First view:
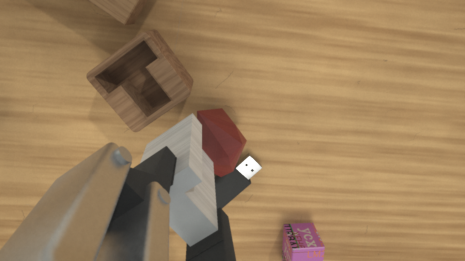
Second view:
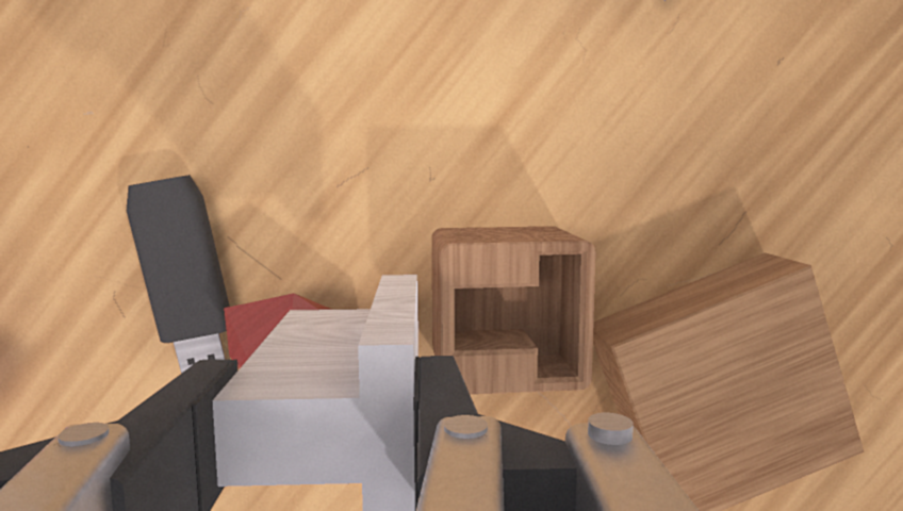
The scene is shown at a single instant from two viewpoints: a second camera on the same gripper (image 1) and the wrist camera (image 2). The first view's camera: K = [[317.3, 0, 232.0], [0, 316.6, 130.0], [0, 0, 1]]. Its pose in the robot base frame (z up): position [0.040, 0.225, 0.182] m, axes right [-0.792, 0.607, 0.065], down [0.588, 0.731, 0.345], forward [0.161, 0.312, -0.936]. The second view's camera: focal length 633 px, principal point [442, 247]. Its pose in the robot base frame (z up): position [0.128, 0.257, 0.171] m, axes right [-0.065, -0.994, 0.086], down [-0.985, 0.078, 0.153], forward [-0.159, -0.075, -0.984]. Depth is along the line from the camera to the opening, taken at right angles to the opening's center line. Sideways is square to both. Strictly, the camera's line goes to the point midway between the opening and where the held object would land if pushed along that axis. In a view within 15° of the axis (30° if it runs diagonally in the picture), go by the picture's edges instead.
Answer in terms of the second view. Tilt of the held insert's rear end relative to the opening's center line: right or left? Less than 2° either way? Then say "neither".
Left
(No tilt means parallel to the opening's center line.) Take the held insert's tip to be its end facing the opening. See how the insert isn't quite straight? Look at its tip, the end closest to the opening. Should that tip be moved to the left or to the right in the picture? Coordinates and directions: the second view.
Left
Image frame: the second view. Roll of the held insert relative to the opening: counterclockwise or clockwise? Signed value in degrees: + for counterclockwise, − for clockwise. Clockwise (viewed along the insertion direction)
0
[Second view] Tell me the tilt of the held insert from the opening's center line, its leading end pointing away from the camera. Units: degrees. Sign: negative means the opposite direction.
1
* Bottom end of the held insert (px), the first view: [186, 149]
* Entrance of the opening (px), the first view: [139, 85]
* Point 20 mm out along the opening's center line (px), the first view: [129, 95]
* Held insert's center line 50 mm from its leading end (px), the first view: [180, 213]
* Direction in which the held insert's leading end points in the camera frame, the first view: [-0.09, -0.39, 0.92]
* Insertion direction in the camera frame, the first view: [-0.07, -0.34, 0.94]
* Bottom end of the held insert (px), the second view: [354, 337]
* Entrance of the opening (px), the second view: [518, 319]
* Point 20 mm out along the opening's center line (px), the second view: [538, 345]
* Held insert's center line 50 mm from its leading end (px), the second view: [315, 441]
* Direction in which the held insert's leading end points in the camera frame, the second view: [-0.03, -0.15, 0.99]
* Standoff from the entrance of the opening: 8 mm
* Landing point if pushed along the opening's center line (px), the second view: [356, 327]
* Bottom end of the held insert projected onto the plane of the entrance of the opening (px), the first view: [187, 143]
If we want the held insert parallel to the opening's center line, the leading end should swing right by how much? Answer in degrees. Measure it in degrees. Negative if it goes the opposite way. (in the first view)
3
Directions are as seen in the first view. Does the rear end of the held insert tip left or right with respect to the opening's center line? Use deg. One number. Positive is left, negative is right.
-3
